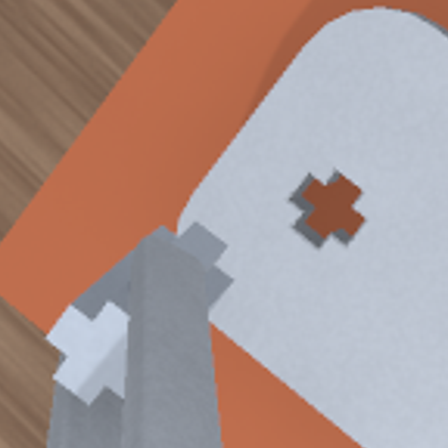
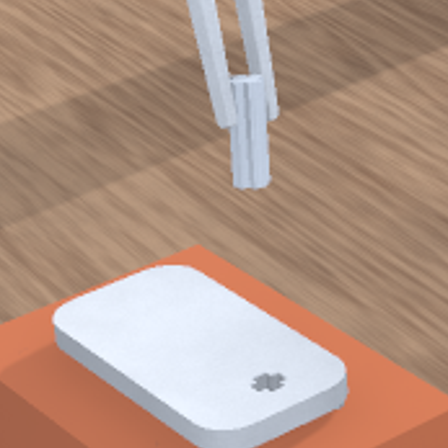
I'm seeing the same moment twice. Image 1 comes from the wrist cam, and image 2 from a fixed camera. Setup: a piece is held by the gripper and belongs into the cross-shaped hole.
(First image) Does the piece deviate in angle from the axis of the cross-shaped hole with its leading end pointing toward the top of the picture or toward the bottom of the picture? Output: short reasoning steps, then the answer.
Leading end at (186, 267)
20 mm back along its center line: (122, 330)
If it were straight, that would be at (117, 294)
The difference has a component of 37.0 px toward the bottom of the picture
At about 12.37 px/mm, that's 37.0 / 12.37 = 3.0 mm
Its back end leans asin(3.0 / 20) = 9° that way, so its leading end points toward the top of the picture
Answer: Up
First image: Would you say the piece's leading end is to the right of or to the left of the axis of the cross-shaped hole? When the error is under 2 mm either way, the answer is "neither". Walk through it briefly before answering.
Leading end at (186, 267), cross-shaped hole at (326, 209)
Gap along the axis ≈ 54.6 mm
Pushed straight in, it lands at (320, 216)
Its miss has a component of 6.6 px left
Scale that way ≈ 8.65 px/mm
Offset = 6.6 / 8.65 = 0.8 mm
Answer: neither
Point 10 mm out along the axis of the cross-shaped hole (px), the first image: (307, 216)
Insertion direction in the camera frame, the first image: [0.26, -0.14, 0.95]
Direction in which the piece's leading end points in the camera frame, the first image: [0.24, -0.29, 0.93]
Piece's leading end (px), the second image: (251, 183)
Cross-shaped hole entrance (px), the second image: (268, 381)
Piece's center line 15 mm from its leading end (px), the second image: (248, 123)
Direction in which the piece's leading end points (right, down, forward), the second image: [0.02, 0.97, 0.24]
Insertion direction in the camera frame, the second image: [0.04, 0.92, 0.38]
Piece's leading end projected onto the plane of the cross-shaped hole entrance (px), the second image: (272, 379)
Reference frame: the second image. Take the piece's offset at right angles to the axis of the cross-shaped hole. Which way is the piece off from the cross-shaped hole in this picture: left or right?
right
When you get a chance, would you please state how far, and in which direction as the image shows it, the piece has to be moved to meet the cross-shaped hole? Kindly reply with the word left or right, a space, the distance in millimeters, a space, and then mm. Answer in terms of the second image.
left 1.0 mm
